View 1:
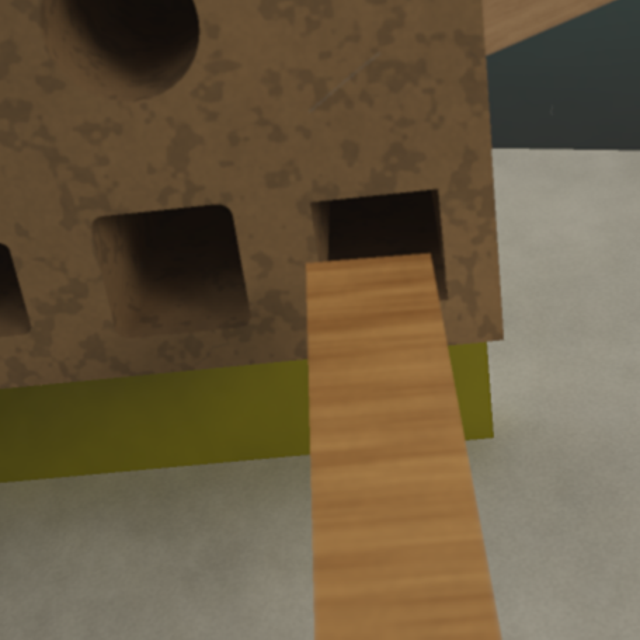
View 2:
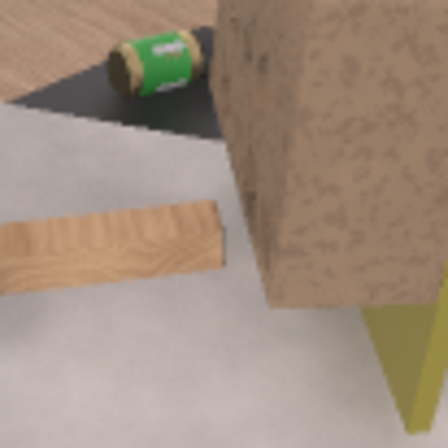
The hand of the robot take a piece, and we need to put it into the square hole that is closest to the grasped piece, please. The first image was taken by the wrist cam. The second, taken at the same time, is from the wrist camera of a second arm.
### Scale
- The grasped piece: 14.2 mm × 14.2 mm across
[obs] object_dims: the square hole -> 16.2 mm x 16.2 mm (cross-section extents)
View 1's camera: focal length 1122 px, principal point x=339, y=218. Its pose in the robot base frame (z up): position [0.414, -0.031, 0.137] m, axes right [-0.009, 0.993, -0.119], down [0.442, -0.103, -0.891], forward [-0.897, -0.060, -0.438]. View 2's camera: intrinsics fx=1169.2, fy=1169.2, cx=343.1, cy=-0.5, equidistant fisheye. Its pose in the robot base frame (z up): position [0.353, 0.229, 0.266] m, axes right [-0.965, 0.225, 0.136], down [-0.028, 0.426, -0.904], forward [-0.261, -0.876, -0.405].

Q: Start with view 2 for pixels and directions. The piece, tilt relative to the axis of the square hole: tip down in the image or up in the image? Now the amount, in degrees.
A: Up, 6.8°
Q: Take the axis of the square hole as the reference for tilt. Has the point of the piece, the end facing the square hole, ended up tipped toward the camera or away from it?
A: Toward the camera
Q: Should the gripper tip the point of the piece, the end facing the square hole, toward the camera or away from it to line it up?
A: Away from it
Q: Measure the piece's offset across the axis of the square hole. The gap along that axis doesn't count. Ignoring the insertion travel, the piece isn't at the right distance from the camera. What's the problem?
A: It's too far from the camera.
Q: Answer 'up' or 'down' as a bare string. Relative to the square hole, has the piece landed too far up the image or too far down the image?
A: up
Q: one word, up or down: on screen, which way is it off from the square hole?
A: up
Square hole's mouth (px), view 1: x=380, y=252
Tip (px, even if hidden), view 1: x=371, y=303
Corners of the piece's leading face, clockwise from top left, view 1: x=313, y=264, x=422, y=255, x=425, y=340, x=322, y=348
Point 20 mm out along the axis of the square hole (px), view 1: x=384, y=335
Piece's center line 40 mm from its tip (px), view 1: x=399, y=580
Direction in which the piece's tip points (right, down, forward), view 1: [-0.04, -0.54, 0.84]
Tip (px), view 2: x=220, y=233
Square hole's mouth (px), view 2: x=265, y=236
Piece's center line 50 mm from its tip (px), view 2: x=45, y=254
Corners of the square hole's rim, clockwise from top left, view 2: x=263, y=196, x=273, y=230, x=267, y=275, x=258, y=241
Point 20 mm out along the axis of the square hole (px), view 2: x=196, y=236
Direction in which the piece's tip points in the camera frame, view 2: [0.97, -0.10, 0.24]
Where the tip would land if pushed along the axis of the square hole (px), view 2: x=264, y=232
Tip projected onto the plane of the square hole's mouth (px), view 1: x=369, y=252
